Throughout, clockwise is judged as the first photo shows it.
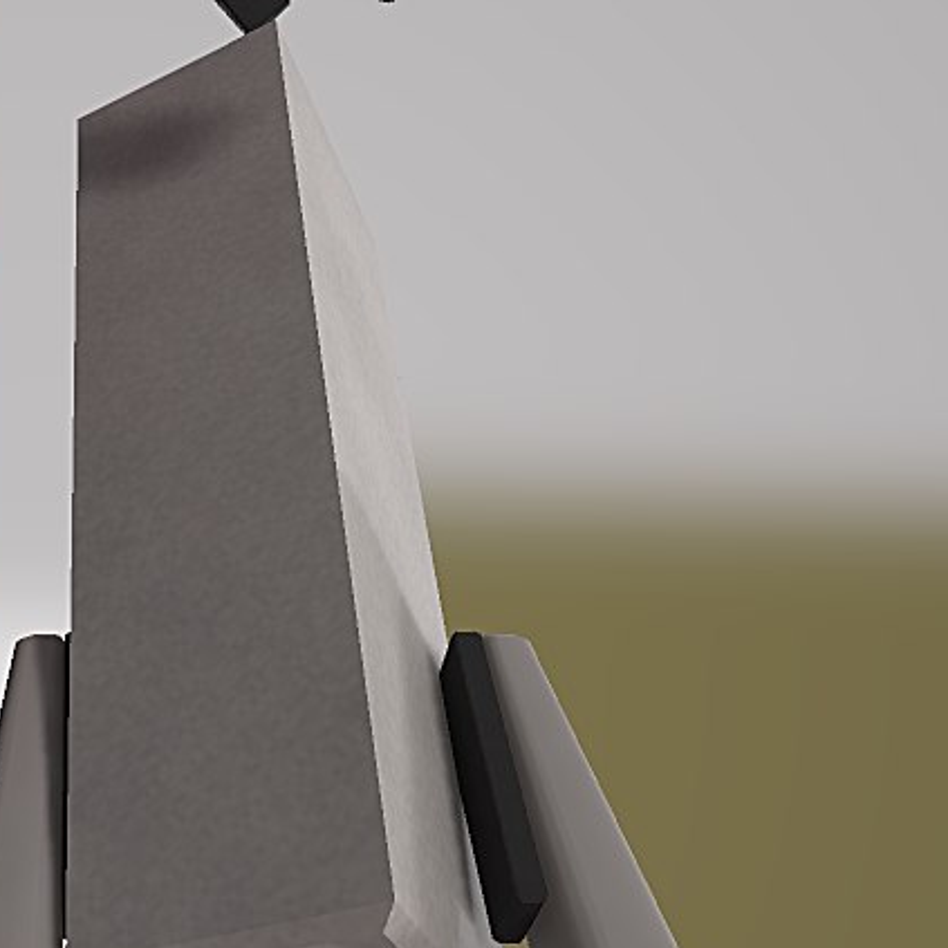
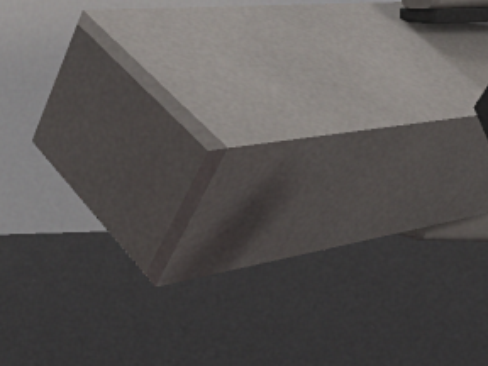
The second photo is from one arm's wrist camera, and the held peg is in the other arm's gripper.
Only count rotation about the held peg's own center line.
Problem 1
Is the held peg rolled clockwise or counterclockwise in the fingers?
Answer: counterclockwise
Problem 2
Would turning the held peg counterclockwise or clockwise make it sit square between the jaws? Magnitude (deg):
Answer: clockwise, 29°
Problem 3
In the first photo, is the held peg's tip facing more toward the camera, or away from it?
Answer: away
